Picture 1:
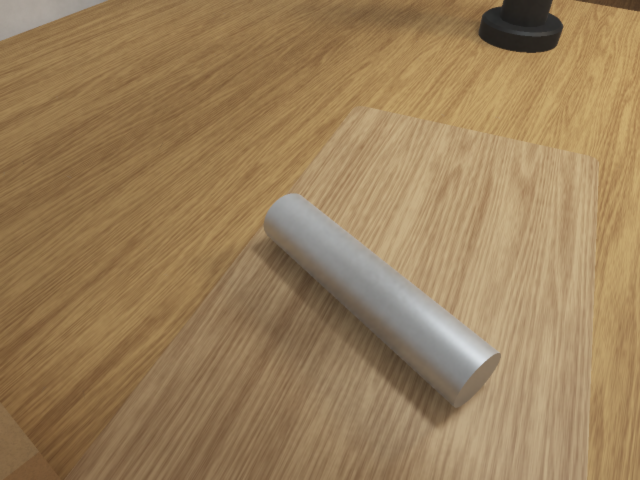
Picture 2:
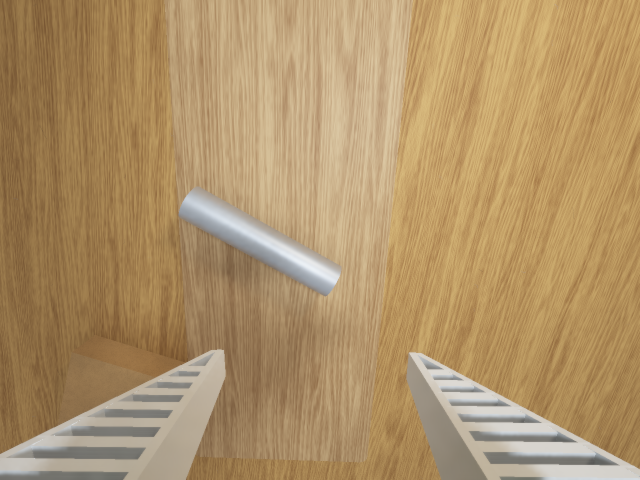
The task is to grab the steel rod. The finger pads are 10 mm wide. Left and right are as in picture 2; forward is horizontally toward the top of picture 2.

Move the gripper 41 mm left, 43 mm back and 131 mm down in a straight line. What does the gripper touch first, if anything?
Nothing
